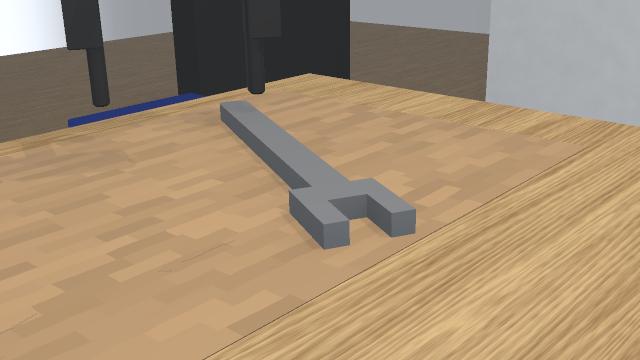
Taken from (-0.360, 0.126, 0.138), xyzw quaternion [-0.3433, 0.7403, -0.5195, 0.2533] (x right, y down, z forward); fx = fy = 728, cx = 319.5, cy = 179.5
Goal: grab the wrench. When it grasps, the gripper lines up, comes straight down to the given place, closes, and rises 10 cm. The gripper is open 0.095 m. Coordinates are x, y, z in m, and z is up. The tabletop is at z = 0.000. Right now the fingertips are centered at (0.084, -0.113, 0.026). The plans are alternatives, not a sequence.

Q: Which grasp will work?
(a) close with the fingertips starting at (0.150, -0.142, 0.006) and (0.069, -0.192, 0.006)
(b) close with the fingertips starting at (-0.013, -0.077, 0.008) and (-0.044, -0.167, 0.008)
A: (b)

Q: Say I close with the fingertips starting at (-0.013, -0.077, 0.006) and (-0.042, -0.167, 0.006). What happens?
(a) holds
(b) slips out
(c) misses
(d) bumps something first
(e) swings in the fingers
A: a

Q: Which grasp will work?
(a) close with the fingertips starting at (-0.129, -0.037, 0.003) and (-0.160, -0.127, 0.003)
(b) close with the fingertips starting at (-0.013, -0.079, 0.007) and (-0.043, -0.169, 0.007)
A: (b)

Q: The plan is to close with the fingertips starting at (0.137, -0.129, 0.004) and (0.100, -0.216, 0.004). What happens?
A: The fingers miss it, and close on air.

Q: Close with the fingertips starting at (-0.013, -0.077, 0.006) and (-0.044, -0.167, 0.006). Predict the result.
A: It's held firmly, and lifts cleanly.

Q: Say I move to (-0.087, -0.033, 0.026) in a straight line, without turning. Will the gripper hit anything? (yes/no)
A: no
